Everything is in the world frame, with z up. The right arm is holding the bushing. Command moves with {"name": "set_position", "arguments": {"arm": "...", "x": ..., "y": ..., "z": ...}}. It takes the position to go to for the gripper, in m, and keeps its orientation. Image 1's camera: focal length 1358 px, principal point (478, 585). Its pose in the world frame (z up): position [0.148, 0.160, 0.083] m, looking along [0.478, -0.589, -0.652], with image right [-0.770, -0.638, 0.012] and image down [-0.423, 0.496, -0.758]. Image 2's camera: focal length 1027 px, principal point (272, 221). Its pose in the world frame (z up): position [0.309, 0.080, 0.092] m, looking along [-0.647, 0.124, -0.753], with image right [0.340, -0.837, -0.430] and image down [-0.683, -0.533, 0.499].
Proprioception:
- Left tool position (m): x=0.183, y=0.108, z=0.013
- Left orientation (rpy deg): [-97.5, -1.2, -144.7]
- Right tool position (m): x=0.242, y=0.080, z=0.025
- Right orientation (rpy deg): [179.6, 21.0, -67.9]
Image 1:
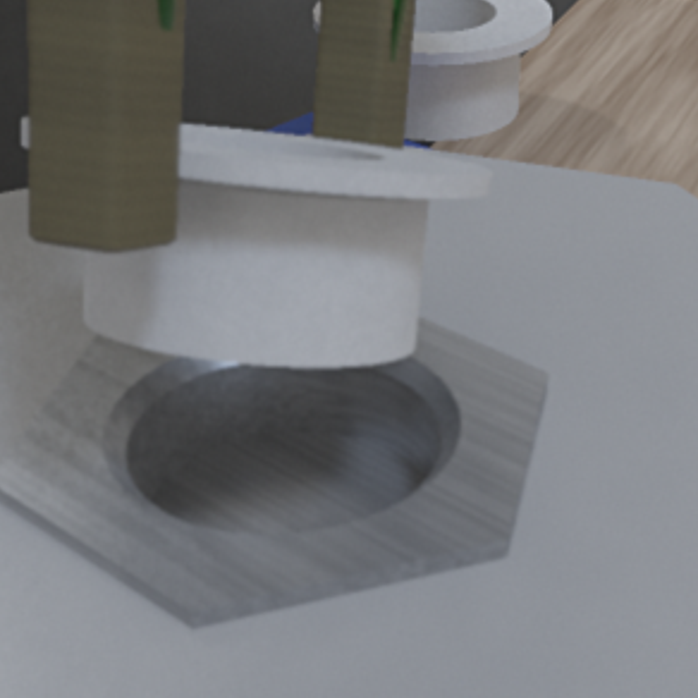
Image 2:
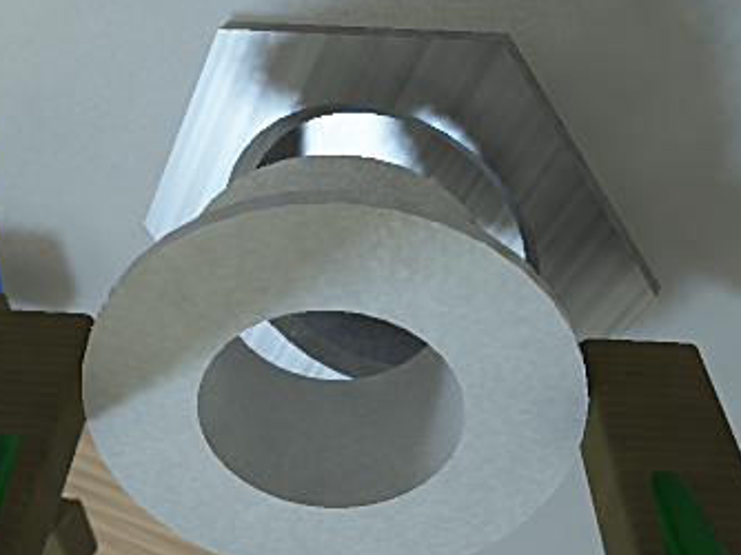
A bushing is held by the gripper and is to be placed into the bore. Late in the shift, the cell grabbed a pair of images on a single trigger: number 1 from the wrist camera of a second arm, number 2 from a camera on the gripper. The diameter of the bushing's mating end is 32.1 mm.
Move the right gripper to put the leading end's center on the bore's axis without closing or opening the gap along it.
{"name": "set_position", "arguments": {"arm": "right", "x": 0.240, "y": 0.079, "z": 0.025}}
